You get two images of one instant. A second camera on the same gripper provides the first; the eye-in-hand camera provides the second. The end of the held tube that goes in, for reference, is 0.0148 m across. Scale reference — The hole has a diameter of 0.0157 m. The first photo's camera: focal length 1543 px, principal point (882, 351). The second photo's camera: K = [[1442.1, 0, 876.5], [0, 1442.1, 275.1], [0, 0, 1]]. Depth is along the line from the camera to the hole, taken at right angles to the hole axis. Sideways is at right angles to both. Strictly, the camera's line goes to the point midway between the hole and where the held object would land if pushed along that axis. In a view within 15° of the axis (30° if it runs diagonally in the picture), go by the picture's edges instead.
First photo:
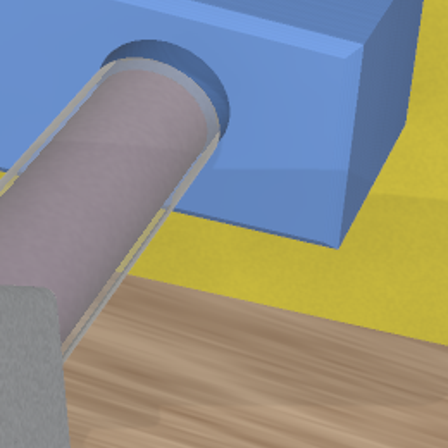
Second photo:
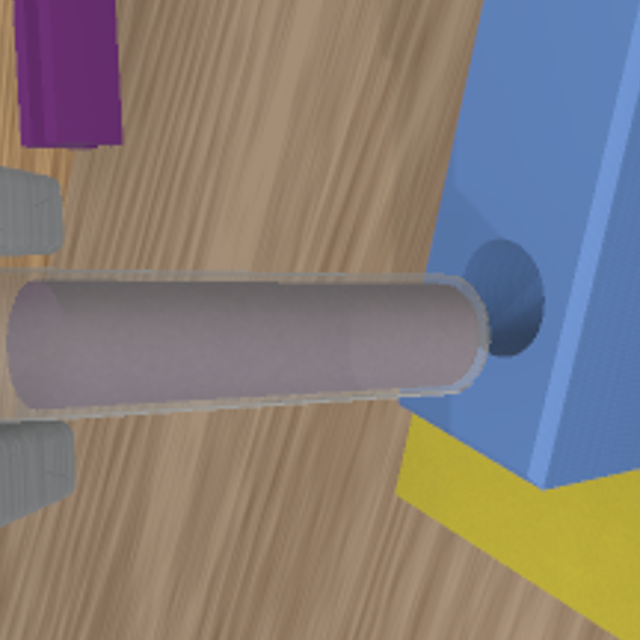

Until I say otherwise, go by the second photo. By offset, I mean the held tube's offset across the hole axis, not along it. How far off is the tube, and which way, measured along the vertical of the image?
4 mm toward the bottom
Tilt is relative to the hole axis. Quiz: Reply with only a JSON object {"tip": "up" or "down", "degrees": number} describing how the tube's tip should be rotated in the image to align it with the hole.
{"tip": "up", "degrees": 3}
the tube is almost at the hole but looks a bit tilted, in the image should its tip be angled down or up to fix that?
its tip should be angled up.
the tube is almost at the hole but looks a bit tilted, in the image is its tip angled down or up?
its tip is angled down.
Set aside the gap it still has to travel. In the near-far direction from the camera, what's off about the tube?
It's too near the camera.
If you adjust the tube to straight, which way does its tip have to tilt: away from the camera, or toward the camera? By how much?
Away from the camera, 4 degrees
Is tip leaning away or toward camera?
toward
